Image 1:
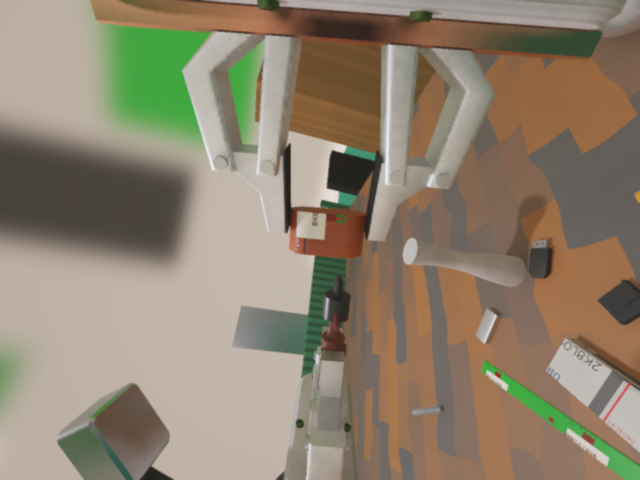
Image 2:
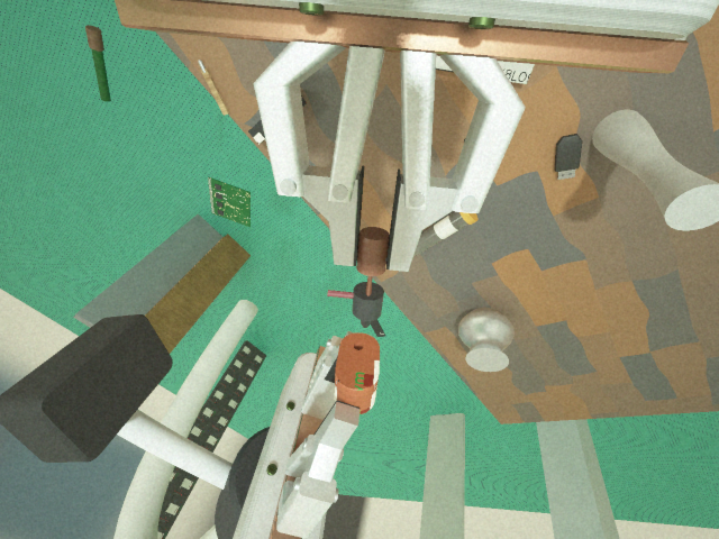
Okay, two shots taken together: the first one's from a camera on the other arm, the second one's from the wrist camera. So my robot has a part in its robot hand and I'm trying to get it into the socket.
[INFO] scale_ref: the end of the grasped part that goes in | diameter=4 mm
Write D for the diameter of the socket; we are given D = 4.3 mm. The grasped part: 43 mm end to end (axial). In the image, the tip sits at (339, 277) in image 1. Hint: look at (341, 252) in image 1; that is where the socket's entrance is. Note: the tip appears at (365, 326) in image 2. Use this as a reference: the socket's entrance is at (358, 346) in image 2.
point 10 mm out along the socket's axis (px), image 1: (339, 274)
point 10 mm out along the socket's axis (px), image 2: (360, 329)
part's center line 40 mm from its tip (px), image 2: (373, 240)
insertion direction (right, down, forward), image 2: [-0.07, 0.83, 0.55]
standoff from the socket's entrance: 11.7 mm
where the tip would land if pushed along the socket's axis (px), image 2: (363, 346)
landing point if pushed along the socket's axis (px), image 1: (341, 250)
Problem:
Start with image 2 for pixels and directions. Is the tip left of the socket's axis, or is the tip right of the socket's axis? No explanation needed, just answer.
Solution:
right
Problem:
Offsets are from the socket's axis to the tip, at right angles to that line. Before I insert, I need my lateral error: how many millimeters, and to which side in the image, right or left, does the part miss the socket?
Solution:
2.0 mm, right
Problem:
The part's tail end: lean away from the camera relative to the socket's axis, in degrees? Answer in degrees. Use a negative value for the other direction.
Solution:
0
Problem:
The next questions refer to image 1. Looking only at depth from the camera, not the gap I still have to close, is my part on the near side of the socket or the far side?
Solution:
It's on the far side.
